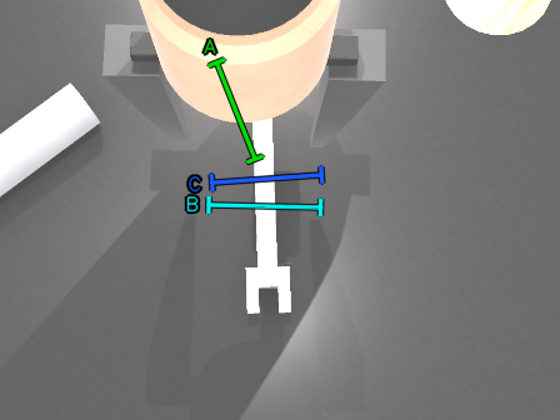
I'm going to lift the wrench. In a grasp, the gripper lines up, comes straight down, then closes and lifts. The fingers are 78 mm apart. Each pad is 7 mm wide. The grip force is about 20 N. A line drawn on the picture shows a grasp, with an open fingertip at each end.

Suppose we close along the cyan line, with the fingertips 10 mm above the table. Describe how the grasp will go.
The fingers miss it, and close on air.
